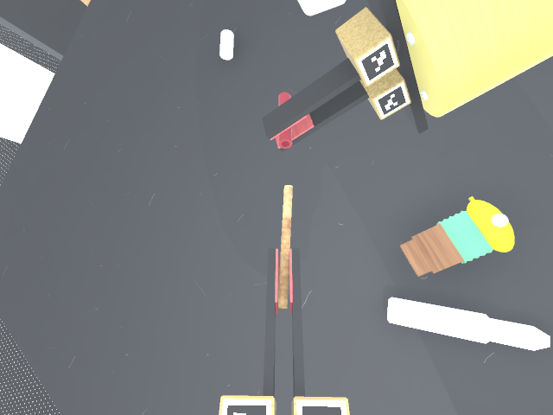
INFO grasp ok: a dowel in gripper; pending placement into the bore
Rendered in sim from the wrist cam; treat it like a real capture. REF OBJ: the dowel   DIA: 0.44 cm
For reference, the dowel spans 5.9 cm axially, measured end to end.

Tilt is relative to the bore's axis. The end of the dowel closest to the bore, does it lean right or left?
It leans right.

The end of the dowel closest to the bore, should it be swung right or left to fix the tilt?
It should be swung left.

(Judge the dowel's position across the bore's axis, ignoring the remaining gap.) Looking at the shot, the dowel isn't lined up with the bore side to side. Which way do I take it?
Left

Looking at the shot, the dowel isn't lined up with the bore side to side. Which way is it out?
Right

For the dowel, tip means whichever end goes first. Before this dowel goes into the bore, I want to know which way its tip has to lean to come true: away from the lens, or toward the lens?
Away from the lens

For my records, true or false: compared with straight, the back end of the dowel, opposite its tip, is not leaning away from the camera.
False

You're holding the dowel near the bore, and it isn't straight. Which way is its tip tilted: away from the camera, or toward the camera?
toward
